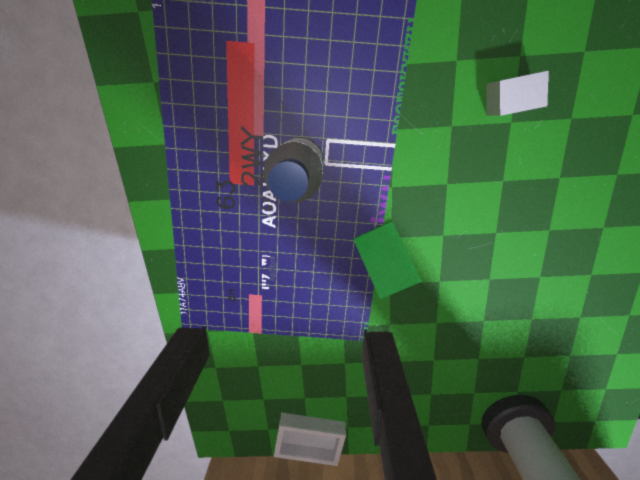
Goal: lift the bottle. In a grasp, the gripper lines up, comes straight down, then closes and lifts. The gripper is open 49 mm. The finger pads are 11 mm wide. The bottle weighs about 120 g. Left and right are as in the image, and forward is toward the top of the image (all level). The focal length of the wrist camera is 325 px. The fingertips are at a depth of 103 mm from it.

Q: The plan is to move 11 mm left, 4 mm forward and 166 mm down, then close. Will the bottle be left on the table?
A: Yes.
